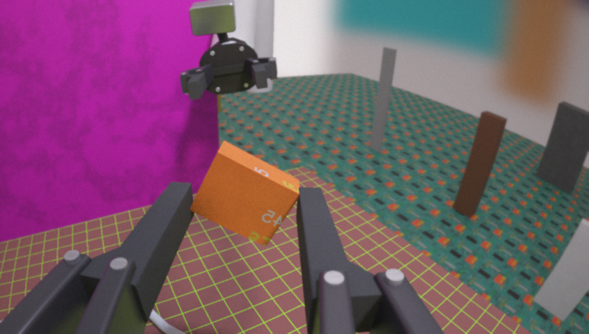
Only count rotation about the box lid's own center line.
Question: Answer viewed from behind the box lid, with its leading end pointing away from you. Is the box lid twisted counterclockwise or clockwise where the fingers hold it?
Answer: clockwise
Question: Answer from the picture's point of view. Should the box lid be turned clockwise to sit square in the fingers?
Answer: no
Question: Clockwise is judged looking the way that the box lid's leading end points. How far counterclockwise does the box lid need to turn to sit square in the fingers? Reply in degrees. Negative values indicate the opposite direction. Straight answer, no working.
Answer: +27
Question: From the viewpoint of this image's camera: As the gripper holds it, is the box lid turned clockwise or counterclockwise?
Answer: clockwise
